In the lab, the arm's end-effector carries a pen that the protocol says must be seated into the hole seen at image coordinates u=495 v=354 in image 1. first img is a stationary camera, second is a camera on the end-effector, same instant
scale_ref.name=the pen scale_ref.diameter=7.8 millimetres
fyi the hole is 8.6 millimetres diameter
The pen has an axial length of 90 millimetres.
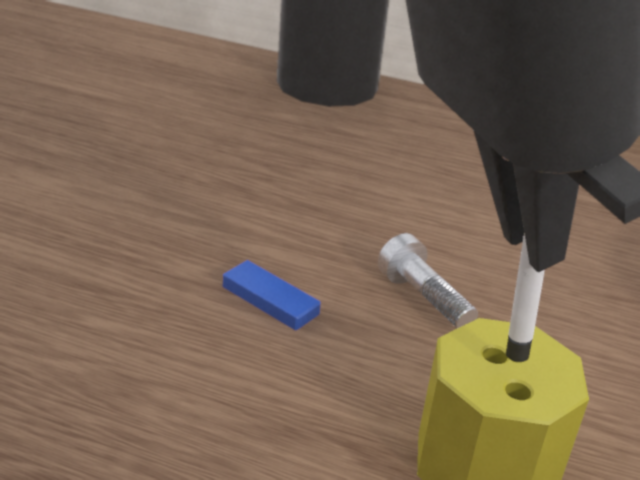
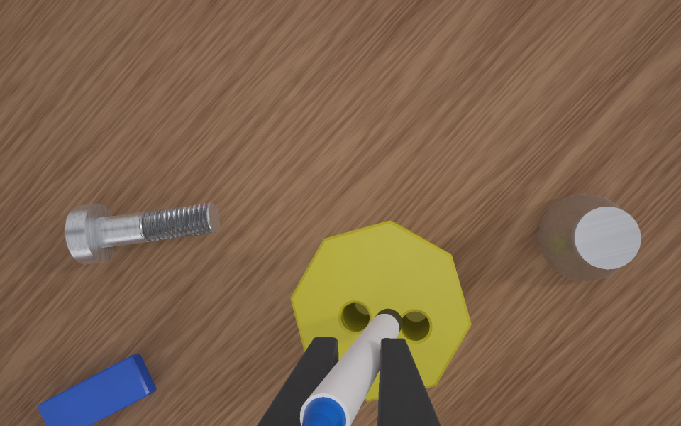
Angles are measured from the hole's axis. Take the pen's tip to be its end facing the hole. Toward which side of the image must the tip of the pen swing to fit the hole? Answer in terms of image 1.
Left

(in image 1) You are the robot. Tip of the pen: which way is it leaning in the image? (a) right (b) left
a

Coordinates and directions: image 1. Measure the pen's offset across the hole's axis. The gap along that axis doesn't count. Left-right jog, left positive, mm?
7.2 mm

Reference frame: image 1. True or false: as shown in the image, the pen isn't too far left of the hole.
True

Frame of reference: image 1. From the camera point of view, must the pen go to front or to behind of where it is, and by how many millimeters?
To behind, 7.7 mm

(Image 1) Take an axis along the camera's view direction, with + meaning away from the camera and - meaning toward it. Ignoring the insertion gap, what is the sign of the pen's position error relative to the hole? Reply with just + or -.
-

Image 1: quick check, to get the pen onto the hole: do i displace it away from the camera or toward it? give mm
away from the camera, 7.7 mm
